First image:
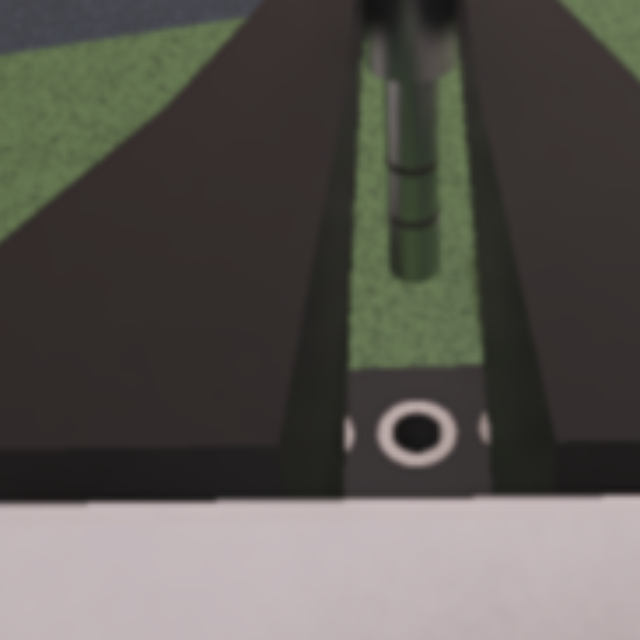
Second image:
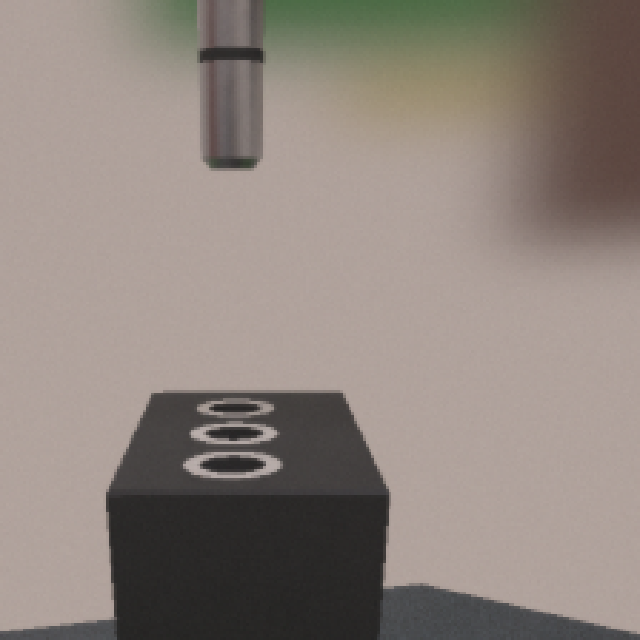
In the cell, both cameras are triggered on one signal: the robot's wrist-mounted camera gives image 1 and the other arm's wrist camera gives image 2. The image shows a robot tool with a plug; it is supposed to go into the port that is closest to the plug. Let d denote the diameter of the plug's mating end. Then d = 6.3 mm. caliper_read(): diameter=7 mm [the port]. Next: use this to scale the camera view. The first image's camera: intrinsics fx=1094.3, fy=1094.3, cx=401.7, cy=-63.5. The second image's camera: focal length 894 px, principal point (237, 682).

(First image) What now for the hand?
It's lined up and straight, so push it straight in.
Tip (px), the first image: (414, 271)
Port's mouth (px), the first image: (417, 432)
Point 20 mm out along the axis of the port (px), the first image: (415, 316)
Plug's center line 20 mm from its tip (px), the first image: (412, 135)
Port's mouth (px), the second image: (234, 433)
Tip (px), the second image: (231, 169)
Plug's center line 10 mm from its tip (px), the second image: (230, 51)
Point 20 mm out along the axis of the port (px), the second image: (232, 244)
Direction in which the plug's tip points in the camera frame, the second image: [0.01, 0.87, 0.49]
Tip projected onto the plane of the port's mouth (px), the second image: (234, 433)
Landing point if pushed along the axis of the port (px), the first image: (417, 432)
